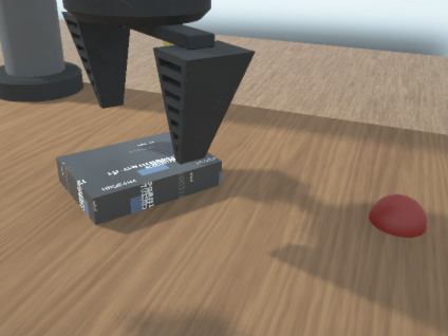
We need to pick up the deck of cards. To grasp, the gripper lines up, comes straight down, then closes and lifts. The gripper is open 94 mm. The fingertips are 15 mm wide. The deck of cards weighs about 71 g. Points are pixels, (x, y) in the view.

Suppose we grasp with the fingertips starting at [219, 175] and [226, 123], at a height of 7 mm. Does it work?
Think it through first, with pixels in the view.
Way in: a finger hits the deck of cards at [208, 164].
Answer: No.
